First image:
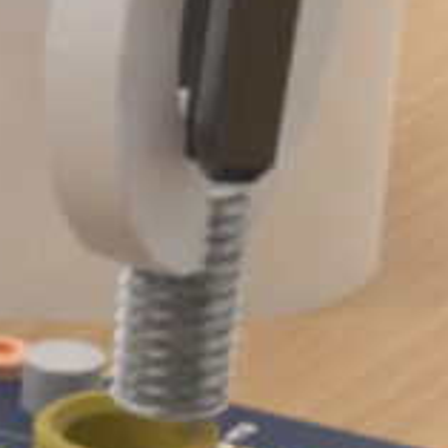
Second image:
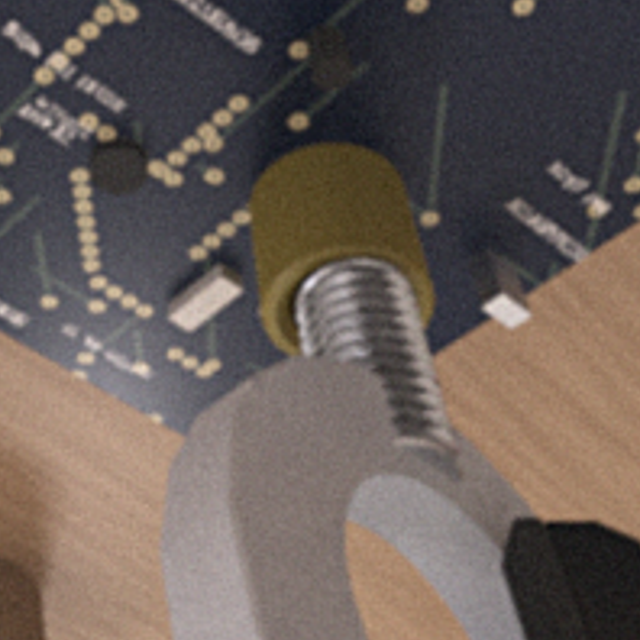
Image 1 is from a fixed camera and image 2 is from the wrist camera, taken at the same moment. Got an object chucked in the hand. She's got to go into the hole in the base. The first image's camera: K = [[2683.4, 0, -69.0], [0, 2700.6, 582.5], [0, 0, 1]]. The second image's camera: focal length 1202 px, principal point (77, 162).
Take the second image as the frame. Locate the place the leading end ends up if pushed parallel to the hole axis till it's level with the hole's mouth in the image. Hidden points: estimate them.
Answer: (350, 283)
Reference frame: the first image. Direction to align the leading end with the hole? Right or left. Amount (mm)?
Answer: 3 mm left
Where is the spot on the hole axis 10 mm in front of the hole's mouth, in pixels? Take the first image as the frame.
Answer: (133, 309)
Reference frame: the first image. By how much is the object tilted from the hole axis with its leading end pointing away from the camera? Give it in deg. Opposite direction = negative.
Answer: 0
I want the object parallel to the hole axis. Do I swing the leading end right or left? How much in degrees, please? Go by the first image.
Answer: 2 deg right
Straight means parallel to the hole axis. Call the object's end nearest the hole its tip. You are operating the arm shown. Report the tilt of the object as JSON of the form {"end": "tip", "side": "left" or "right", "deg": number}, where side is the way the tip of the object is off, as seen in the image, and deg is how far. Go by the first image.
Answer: {"end": "tip", "side": "left", "deg": 2}
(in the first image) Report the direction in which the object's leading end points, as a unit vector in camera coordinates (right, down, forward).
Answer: [-0.05, 0.89, 0.46]
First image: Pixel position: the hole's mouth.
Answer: (126, 424)
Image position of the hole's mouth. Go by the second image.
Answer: (348, 312)
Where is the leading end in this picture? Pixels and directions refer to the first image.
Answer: (170, 400)
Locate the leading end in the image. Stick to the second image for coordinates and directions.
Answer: (353, 298)
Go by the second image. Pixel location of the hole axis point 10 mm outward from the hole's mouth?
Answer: (365, 400)
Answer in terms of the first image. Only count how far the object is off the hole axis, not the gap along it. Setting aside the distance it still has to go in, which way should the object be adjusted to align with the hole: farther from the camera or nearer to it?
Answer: Nearer
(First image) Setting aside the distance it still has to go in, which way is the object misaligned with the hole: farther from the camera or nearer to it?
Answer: Farther
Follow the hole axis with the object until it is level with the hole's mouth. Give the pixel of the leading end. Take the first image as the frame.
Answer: (168, 421)
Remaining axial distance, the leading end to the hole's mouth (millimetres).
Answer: 2 mm
